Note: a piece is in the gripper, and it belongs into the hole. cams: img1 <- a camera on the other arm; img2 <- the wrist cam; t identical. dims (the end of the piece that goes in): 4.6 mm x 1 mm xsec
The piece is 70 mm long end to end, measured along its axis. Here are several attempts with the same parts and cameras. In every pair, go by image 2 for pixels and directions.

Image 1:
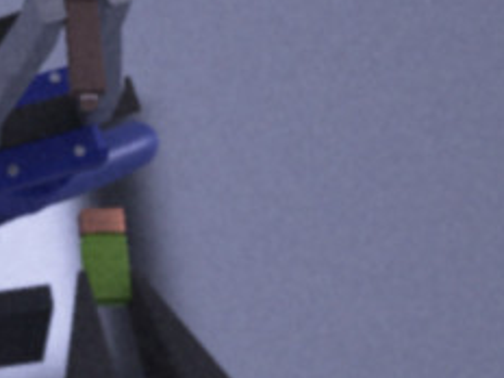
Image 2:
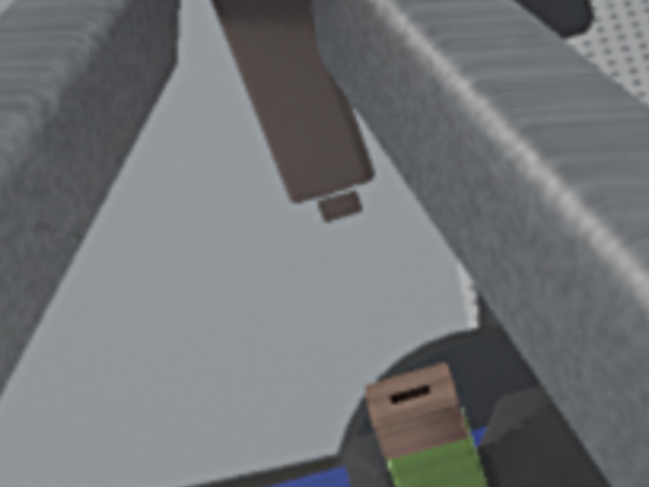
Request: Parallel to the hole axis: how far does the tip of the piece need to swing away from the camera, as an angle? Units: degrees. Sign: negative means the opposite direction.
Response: 0
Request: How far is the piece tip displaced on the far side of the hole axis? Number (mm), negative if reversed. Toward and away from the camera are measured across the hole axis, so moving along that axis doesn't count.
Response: +0.2
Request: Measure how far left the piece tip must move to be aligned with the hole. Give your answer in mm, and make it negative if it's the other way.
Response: -0.1
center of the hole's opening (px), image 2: (410, 394)
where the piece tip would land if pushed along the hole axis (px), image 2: (408, 393)

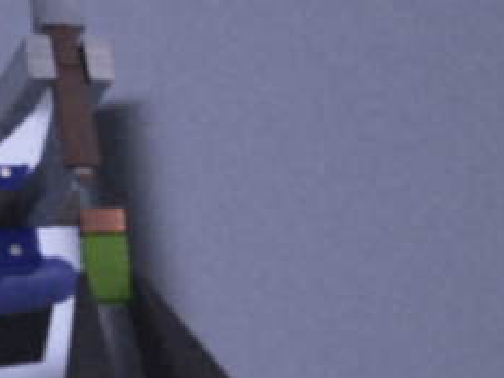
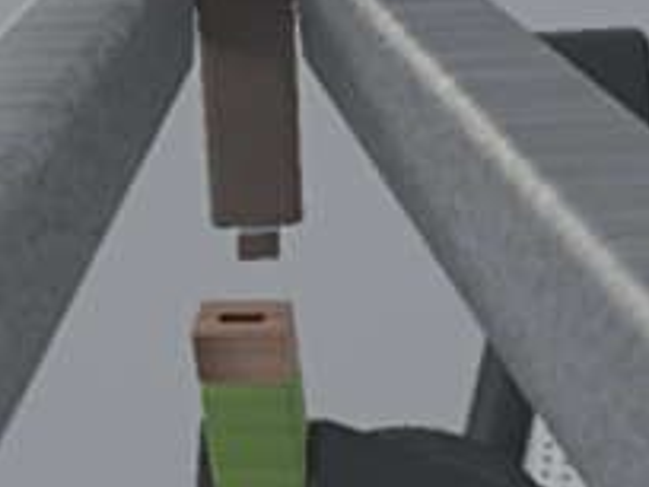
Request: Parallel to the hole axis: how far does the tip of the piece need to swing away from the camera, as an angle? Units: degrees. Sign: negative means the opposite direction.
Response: -1
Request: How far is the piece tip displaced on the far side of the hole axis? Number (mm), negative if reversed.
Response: -0.9
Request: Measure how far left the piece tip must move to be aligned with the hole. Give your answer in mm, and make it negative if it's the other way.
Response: +2.8
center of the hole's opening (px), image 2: (241, 318)
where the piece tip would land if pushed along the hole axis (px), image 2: (267, 319)

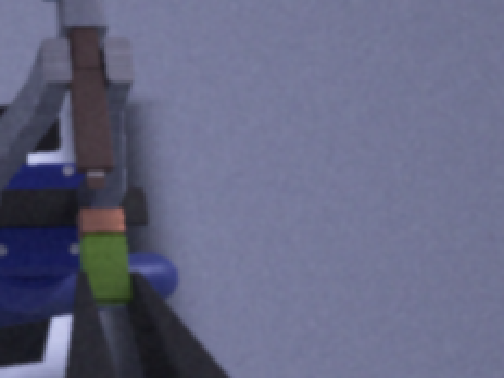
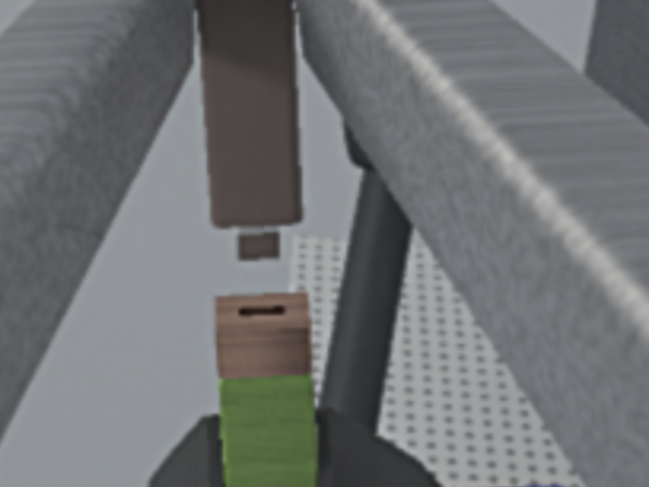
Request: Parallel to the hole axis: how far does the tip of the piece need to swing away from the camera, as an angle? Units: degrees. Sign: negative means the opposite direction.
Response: 0
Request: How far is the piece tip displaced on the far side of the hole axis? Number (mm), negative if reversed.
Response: 0.0
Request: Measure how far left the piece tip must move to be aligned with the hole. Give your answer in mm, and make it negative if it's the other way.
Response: 0.0
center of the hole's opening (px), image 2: (262, 311)
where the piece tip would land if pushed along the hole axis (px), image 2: (262, 311)

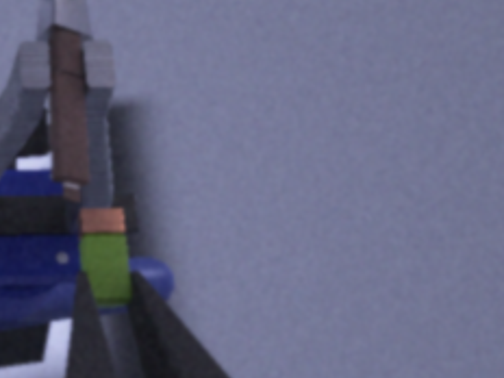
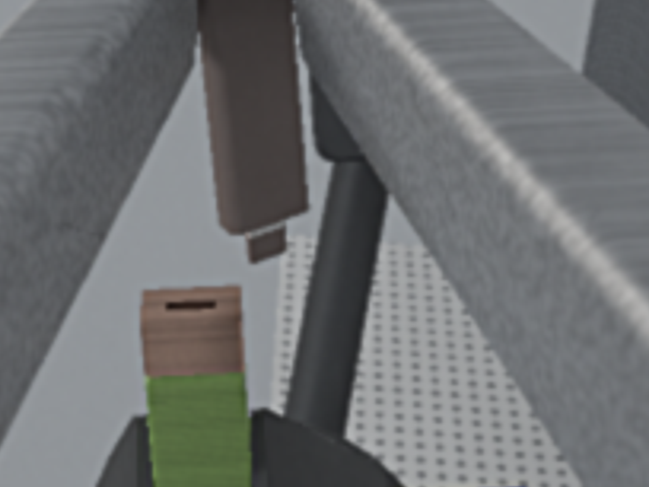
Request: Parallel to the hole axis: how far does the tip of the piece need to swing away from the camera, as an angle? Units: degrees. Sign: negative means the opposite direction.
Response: 0
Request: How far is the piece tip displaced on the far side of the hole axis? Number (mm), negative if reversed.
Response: +7.2
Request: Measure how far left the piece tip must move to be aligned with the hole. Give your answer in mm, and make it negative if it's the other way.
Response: +8.4
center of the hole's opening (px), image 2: (191, 305)
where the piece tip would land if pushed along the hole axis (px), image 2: (268, 263)

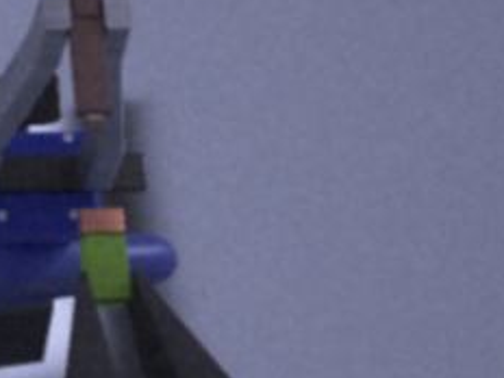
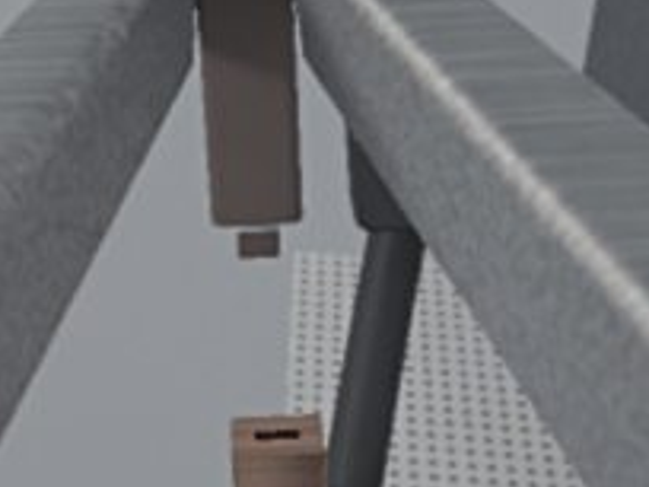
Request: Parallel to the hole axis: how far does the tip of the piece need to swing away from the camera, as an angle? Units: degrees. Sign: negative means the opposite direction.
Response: 0
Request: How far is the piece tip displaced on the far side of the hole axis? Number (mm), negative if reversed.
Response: +1.4
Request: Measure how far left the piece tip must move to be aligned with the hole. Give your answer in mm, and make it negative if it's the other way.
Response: -0.9
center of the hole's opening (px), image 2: (277, 435)
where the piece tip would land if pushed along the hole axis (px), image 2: (268, 427)

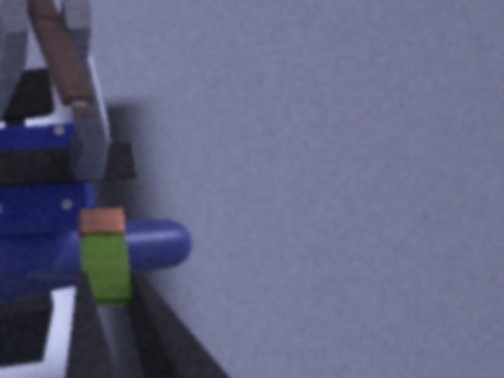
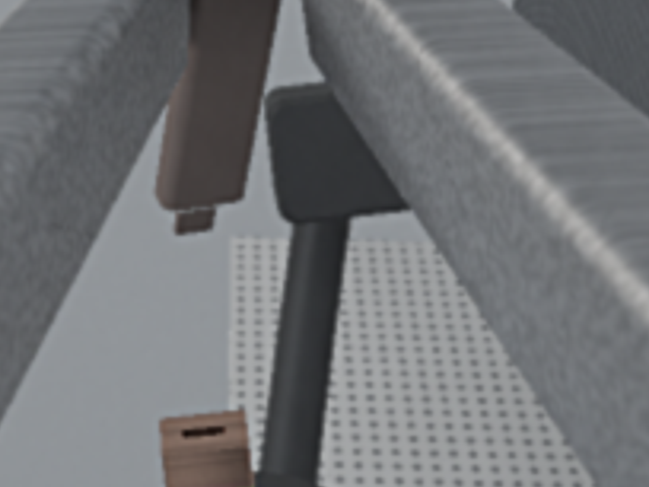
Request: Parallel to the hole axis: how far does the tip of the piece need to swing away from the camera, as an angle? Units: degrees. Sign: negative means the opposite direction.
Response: -9
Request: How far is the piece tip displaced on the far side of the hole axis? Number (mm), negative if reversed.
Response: -1.0
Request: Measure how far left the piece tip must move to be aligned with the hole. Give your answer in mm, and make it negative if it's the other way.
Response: +1.2
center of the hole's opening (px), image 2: (203, 432)
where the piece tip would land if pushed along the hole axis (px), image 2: (214, 436)
